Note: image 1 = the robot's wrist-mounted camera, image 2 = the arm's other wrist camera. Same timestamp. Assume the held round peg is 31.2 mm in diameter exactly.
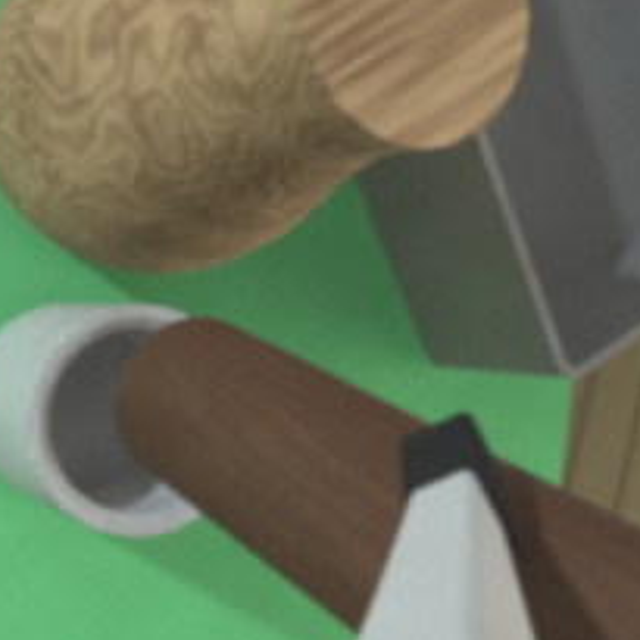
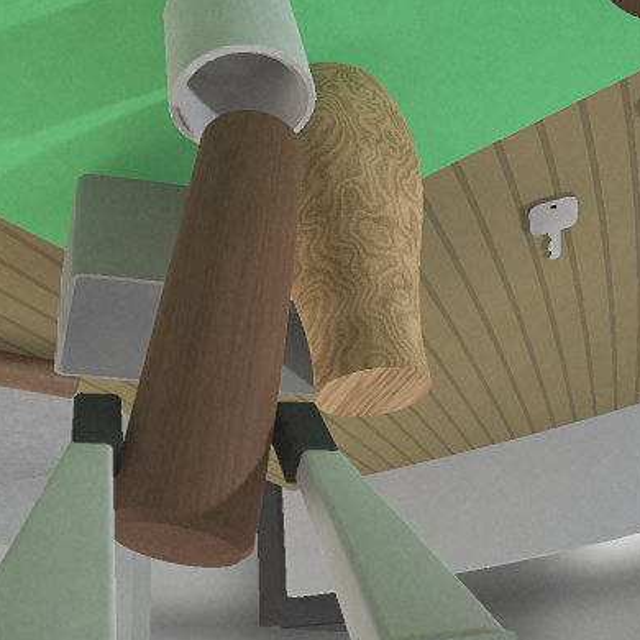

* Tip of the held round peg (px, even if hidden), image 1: (187, 396)
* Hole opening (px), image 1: (144, 422)
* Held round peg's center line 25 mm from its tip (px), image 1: (254, 438)
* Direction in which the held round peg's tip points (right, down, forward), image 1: [-0.56, -0.35, 0.75]
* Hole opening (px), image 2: (242, 103)
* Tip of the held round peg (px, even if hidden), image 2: (251, 147)
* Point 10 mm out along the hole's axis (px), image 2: (246, 125)
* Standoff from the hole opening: 12 mm
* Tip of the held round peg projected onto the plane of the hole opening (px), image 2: (247, 119)
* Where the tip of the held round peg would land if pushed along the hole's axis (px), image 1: (162, 391)
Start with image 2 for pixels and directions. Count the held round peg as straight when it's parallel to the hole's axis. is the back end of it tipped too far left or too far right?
left
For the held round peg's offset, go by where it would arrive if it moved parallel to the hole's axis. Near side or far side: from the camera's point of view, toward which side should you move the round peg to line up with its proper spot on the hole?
Near side
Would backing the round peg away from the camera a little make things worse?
Yes
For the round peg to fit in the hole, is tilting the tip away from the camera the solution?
No
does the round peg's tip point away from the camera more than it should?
yes
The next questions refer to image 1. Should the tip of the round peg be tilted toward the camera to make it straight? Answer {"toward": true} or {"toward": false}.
{"toward": false}
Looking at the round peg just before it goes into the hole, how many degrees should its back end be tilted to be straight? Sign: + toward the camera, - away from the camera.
+7°
